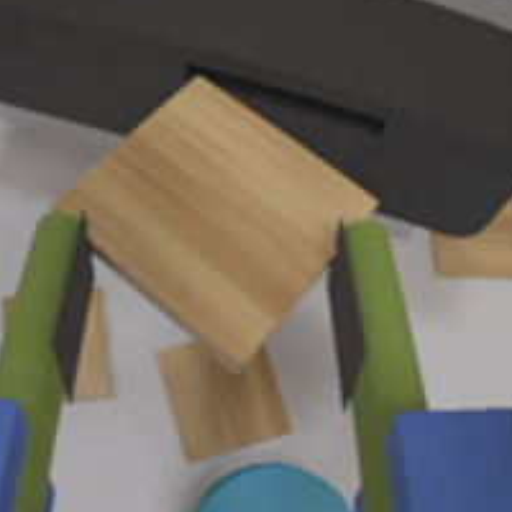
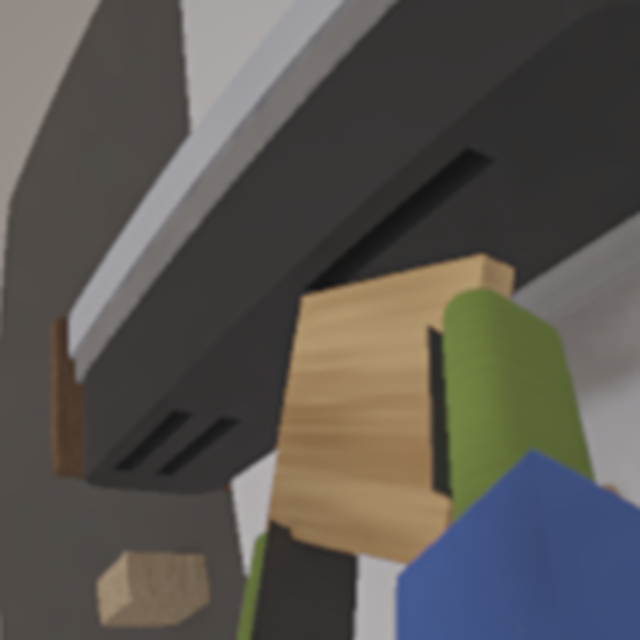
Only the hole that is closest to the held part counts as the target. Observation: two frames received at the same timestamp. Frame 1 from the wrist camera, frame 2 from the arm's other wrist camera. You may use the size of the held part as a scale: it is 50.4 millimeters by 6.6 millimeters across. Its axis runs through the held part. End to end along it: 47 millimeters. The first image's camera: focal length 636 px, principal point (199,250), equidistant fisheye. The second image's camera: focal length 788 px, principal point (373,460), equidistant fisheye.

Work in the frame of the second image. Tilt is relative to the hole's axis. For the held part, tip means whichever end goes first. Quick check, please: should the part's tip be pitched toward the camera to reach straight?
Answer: No
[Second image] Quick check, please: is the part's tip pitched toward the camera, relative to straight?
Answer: Yes
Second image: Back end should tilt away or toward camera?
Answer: toward
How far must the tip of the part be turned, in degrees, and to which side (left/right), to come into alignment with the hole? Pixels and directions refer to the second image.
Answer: 18 degrees, left
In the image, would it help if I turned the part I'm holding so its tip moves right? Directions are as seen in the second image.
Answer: No
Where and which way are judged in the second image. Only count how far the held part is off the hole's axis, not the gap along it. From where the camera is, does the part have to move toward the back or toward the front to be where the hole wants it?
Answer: back
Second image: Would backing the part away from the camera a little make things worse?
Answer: No
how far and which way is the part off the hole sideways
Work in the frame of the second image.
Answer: 1 mm left
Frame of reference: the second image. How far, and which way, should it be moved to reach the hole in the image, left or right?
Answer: 1 mm right
